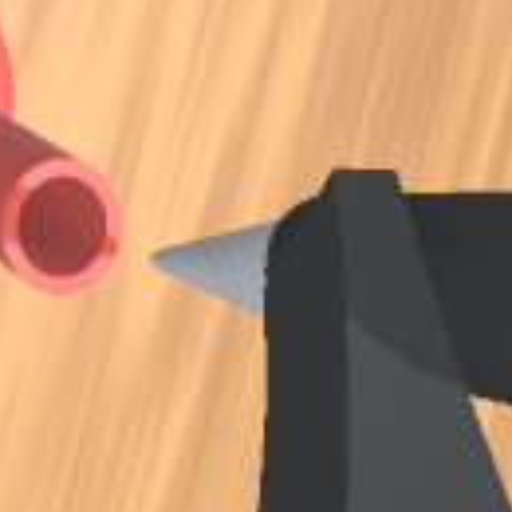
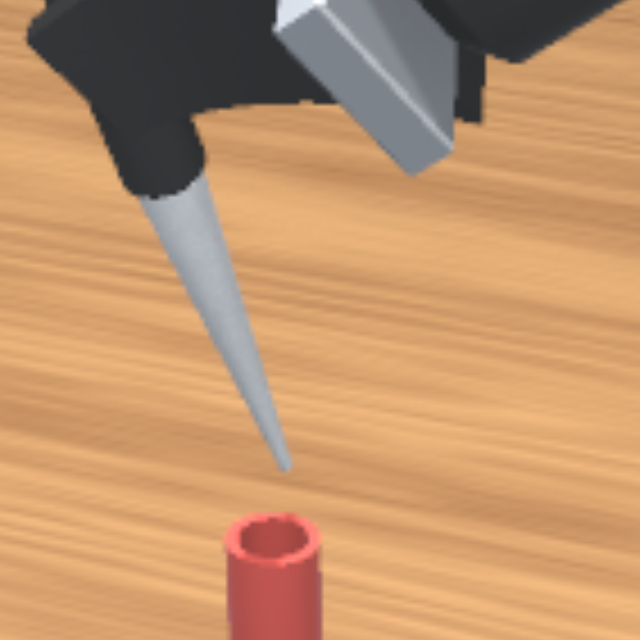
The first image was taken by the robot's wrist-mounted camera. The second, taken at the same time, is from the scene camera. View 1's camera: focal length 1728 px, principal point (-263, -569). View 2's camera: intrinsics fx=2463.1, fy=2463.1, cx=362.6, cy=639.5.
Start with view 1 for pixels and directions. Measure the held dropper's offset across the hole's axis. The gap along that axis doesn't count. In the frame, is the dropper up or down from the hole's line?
It's down from the line in the frame.

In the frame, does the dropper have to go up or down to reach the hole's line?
It has to go up in the frame.

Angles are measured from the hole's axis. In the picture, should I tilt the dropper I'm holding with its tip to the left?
Yes

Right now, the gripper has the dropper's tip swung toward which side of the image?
Right

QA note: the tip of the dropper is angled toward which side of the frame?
Right

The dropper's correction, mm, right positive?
-7.2 mm

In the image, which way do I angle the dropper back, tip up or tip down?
Tip up
